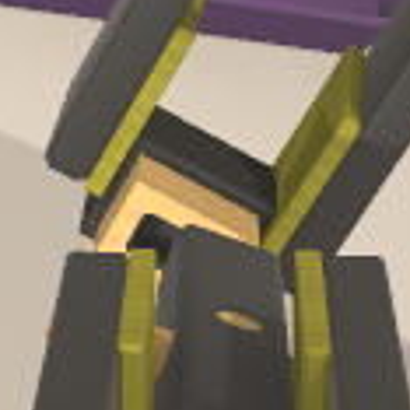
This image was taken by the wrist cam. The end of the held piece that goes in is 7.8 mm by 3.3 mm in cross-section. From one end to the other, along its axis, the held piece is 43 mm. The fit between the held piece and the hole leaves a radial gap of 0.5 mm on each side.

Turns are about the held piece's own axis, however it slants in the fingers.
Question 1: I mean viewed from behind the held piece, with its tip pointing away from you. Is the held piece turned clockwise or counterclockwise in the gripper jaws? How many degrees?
Clockwise, 19.6 deg
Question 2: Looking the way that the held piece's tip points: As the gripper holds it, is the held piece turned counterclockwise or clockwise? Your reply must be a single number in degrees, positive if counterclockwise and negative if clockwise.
-19.6
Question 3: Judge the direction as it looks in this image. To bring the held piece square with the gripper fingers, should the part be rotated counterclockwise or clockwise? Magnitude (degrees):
Counterclockwise, 19.6 deg
